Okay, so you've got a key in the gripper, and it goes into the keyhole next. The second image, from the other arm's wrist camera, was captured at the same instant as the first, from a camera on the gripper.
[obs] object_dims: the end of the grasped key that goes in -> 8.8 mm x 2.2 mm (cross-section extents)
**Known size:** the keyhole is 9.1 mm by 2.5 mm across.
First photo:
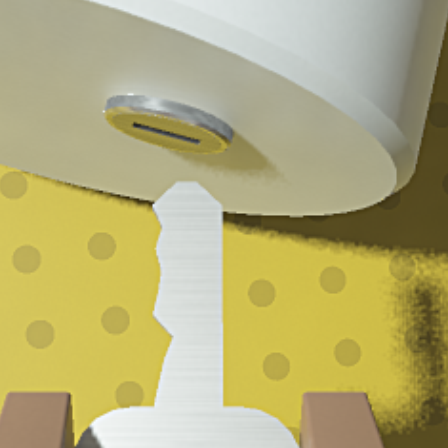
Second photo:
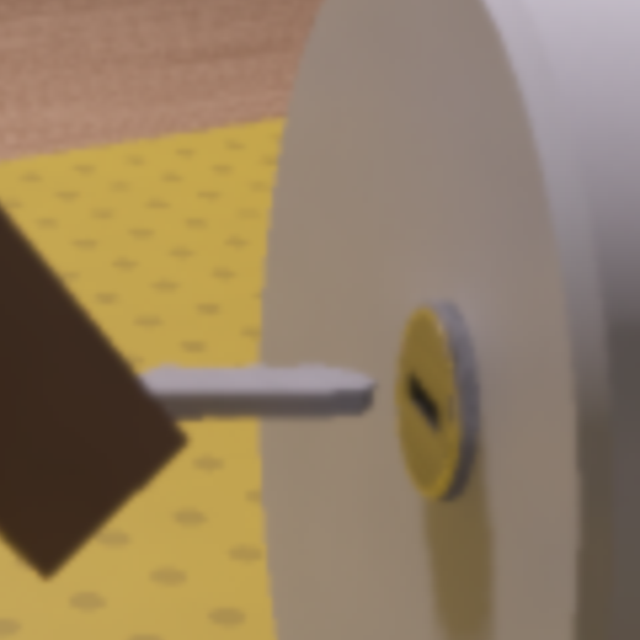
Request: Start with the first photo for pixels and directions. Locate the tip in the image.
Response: (186, 184)
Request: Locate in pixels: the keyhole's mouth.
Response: (166, 133)
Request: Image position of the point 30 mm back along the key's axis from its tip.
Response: (186, 421)
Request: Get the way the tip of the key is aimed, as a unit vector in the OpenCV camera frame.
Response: [0.00, -0.97, 0.23]
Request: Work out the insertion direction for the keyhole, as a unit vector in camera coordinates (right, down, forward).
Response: [0.23, -0.96, 0.14]
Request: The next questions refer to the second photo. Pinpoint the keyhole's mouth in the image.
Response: (424, 402)
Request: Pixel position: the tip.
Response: (366, 389)
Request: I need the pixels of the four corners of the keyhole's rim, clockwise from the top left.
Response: (410, 368), (441, 410), (438, 437), (407, 395)
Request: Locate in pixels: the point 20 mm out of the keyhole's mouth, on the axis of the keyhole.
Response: (197, 410)
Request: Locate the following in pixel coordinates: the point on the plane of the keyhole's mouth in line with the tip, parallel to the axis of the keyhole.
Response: (442, 386)
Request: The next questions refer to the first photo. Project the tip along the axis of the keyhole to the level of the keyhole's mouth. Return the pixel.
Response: (198, 135)
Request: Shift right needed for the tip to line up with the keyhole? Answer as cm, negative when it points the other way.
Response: -0.4
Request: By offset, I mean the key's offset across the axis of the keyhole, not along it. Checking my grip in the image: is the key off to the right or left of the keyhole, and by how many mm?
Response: Right, 4 mm
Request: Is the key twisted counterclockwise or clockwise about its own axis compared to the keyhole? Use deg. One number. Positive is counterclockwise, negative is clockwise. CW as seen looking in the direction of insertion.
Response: 8.2
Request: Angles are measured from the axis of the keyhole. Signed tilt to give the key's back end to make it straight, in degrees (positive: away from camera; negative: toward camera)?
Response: +5.9°
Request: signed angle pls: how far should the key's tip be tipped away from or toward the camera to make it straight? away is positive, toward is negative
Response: -5.9°
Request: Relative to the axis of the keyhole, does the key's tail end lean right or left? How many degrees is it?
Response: right, 13.1 degrees
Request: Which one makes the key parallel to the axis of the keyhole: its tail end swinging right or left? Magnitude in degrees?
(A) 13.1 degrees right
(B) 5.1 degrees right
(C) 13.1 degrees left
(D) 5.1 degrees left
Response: C
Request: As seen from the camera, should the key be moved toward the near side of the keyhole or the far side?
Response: far
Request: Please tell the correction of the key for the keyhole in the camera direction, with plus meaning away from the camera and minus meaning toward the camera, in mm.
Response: +3 mm
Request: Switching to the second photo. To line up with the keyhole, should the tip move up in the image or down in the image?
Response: down
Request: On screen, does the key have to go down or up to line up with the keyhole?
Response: Down
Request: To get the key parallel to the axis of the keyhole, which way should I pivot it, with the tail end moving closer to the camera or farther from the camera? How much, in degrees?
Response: farther, 14.3 degrees
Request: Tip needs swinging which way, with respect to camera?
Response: Toward the camera.
